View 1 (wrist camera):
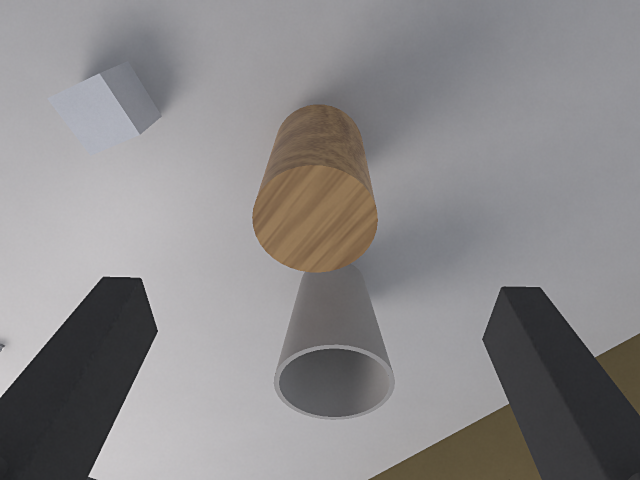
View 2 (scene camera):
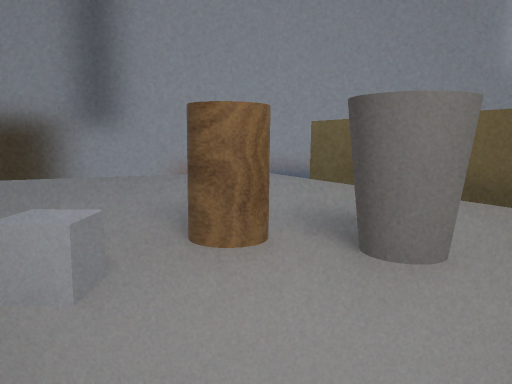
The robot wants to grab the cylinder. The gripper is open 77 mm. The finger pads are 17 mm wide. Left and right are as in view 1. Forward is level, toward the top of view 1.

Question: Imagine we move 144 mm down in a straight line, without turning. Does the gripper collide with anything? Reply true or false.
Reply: false
